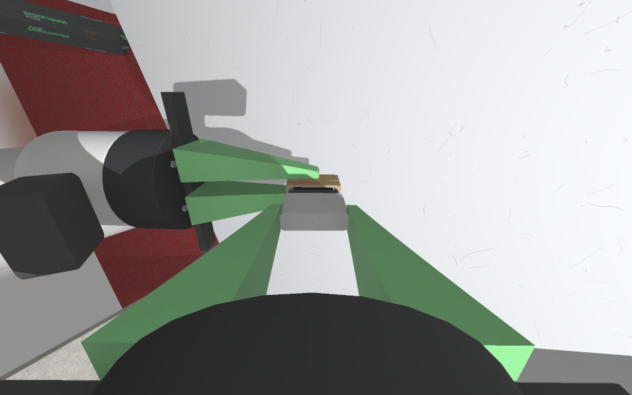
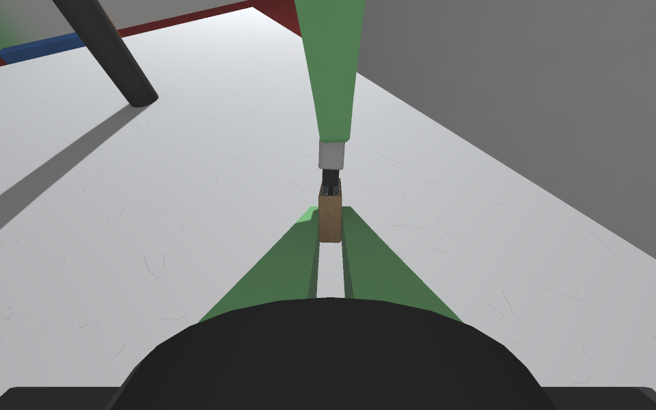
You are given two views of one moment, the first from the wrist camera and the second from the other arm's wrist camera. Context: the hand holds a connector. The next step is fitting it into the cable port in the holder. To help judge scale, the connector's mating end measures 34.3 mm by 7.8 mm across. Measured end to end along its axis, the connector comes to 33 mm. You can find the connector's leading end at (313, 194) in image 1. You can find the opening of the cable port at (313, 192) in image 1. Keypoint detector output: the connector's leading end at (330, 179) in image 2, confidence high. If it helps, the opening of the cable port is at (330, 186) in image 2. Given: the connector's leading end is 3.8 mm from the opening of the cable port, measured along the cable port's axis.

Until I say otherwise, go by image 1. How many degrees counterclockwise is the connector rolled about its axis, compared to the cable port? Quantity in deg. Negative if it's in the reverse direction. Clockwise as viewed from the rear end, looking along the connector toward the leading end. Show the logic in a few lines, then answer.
Across its leading end, its midline runs from (287, 194) to (338, 195)
Matched to the cable port, that would run from (287, 194) to (338, 195)
So it's rolled about 0°
=> 0
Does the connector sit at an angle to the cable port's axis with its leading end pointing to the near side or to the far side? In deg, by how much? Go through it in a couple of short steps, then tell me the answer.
Leading end at (313, 194)
30 mm back along its center line: (314, 219)
If it were straight, that would be at (313, 217)
The difference has a component of 2.1 px to the far side
At about 1.58 px/mm, that's 2.1 / 1.58 = 1.3 mm
Its rear end leans asin(1.3 / 30) = 2° that way, so its leading end points to the near side
=> Near side, 2°
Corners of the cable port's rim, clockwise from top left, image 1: (288, 186), (338, 187), (338, 198), (288, 197)
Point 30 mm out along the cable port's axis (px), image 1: (313, 213)
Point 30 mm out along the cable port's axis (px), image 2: (331, 126)
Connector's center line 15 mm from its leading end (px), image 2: (332, 149)
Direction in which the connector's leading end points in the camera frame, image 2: [-0.05, 0.95, 0.31]
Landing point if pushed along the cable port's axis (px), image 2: (330, 186)
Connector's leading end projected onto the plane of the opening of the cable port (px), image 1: (313, 192)
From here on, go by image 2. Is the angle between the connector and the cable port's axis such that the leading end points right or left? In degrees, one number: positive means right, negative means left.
-3
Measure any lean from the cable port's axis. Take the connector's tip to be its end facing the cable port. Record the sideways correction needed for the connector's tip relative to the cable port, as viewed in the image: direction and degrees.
Right, 3°
